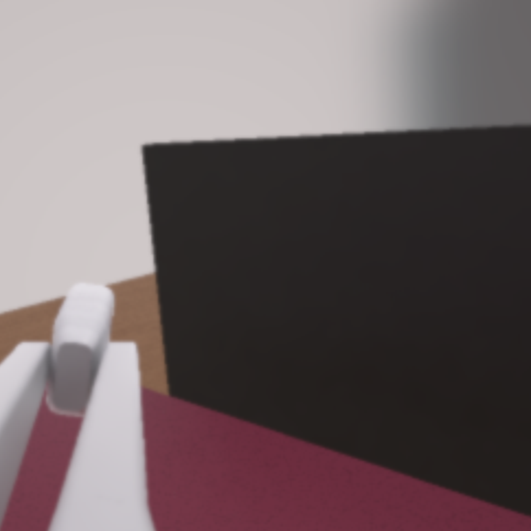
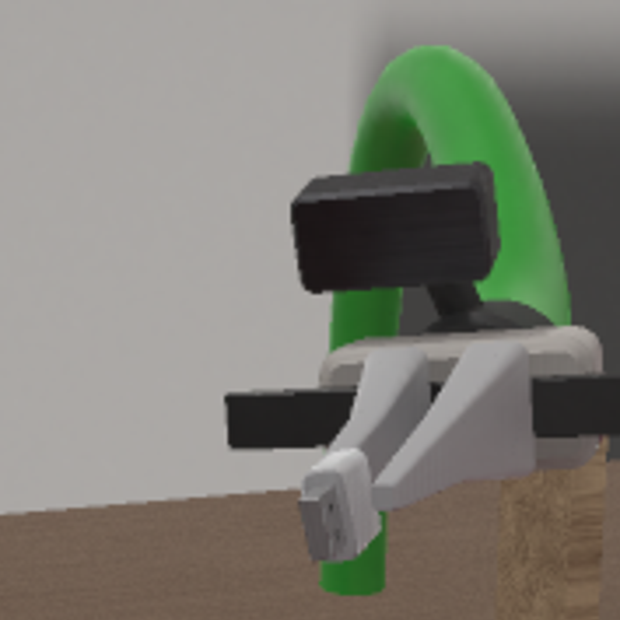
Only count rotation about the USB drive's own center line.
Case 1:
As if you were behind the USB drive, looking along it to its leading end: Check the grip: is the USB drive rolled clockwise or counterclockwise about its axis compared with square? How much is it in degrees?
8 degrees clockwise
